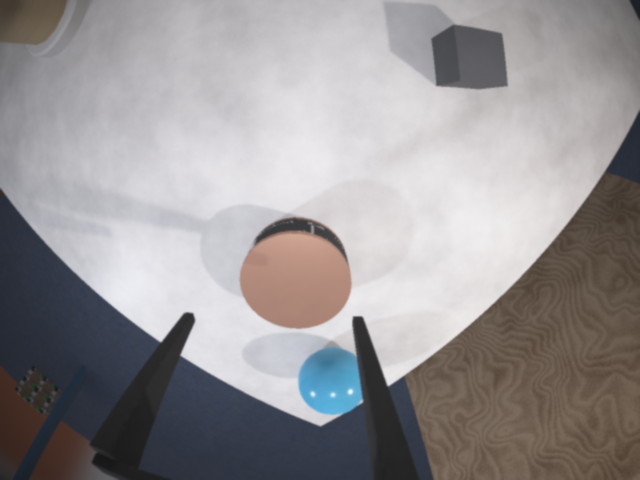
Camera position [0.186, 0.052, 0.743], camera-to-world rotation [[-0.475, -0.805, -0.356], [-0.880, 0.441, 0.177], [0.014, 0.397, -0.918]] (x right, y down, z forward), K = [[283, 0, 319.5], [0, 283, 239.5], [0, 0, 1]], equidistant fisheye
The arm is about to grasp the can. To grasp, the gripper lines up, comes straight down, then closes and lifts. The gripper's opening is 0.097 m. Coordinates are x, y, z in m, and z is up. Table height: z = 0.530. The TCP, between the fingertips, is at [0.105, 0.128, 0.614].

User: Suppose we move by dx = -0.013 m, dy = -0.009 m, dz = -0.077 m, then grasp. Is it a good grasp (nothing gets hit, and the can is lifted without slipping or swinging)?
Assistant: Yes.

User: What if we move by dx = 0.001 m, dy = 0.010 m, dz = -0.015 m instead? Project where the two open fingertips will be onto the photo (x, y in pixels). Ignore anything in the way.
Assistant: [191, 307] and [334, 310]

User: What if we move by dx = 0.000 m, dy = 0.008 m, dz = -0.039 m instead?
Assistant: [205, 288] and [335, 289]
